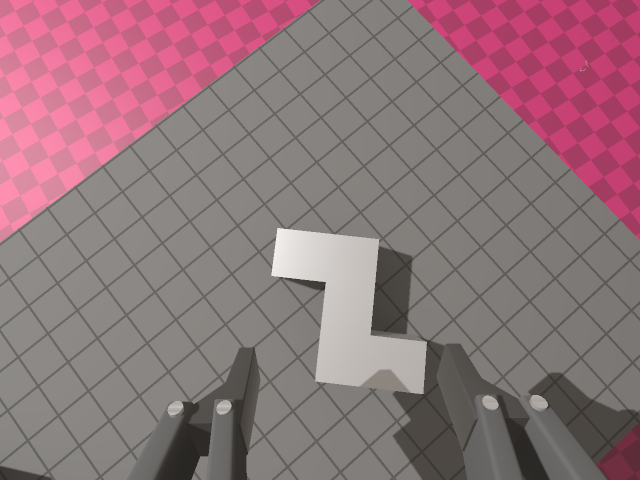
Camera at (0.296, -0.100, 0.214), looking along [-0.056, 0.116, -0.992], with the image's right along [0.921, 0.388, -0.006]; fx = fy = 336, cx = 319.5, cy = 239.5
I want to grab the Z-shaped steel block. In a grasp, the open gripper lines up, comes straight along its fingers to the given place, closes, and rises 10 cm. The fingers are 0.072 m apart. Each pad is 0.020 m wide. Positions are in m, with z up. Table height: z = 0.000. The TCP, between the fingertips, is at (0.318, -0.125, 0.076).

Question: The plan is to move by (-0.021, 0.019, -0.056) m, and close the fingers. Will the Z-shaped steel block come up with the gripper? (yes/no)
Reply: yes
